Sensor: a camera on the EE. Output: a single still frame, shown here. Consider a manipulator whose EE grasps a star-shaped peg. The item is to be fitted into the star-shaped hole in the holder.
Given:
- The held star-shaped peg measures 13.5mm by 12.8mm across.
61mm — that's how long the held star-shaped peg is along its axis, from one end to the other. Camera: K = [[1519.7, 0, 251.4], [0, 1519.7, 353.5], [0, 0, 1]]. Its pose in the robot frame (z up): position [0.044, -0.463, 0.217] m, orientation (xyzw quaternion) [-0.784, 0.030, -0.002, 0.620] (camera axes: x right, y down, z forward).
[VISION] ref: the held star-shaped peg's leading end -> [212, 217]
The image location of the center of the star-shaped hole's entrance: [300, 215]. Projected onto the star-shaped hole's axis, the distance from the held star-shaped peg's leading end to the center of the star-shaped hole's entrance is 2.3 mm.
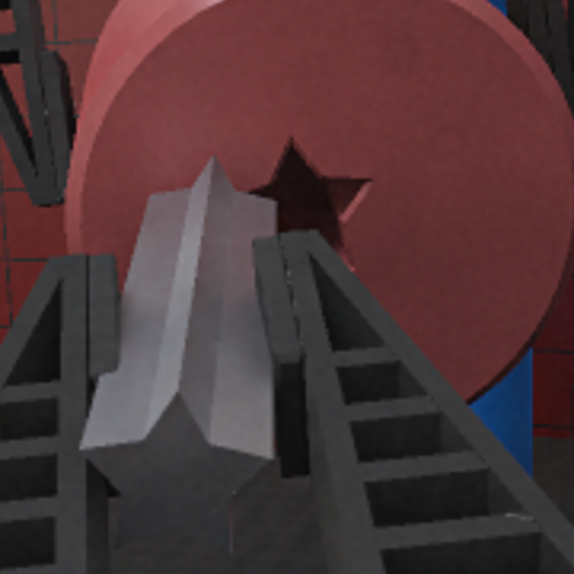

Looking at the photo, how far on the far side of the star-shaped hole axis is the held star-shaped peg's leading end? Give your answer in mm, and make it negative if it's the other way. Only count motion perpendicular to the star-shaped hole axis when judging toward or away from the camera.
-2.4
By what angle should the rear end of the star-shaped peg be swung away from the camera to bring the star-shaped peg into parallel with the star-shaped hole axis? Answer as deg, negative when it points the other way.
1
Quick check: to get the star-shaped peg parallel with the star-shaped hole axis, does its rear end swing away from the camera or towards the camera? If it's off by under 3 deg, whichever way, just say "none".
none
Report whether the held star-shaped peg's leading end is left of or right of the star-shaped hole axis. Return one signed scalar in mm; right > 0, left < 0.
-9.4
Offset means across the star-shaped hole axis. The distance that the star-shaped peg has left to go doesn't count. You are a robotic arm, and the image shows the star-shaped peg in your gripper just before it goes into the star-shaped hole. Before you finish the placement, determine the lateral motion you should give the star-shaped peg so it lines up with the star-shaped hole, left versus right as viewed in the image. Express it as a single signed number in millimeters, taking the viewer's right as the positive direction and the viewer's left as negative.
+9.4 mm
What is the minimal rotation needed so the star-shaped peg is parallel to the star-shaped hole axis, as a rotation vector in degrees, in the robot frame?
[0, -1, 4]
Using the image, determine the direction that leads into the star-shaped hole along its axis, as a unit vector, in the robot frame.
[0.00, 0.99, 0.17]
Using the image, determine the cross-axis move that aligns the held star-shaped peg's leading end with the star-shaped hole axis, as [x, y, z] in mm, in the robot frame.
[9.7, 0.2, -1.0]
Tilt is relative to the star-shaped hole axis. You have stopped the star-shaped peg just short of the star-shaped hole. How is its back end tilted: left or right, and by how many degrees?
Left, 4°
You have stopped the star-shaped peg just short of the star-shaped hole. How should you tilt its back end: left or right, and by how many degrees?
Right, 4°
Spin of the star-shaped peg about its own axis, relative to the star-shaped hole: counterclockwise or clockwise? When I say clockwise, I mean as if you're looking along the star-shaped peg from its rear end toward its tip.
Clockwise
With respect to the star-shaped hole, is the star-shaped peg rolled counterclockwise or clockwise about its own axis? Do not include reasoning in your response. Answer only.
Clockwise
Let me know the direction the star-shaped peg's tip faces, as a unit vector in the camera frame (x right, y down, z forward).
[0.02, -0.39, 0.92]
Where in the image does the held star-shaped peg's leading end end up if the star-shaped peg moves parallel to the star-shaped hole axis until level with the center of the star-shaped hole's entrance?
[211, 210]
